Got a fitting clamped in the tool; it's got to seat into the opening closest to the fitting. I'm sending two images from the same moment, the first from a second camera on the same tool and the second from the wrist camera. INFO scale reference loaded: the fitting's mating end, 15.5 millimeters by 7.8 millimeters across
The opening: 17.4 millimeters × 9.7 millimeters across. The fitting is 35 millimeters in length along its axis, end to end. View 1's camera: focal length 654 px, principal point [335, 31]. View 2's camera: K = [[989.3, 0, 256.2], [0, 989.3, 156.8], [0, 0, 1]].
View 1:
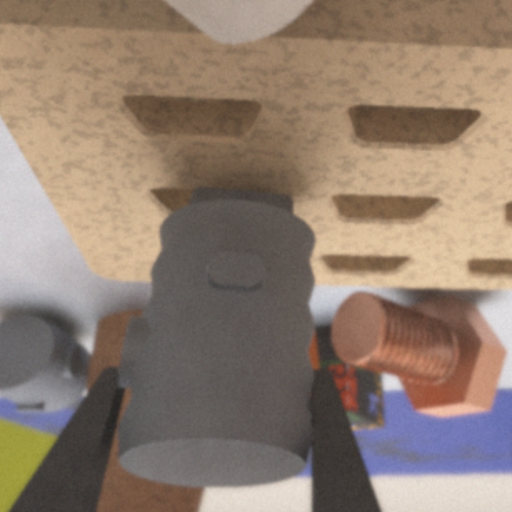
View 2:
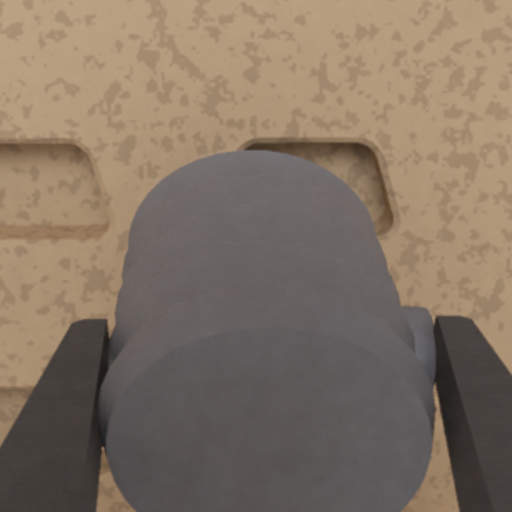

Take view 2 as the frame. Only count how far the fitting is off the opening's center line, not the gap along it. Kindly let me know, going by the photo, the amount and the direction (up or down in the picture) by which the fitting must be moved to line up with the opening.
Up, 2.9 mm

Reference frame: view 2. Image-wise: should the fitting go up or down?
Up

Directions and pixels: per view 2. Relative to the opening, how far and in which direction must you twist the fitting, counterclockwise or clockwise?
Twist it 5° counterclockwise.

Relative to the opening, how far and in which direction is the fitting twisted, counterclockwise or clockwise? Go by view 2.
It's twisted 5° clockwise.

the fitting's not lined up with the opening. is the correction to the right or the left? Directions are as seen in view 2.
to the right

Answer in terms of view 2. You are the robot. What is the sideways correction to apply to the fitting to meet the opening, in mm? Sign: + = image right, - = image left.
+5.7 mm

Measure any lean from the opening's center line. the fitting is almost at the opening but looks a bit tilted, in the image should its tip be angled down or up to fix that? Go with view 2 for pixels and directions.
its tip should be angled down.

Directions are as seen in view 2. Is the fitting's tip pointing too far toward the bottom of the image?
No
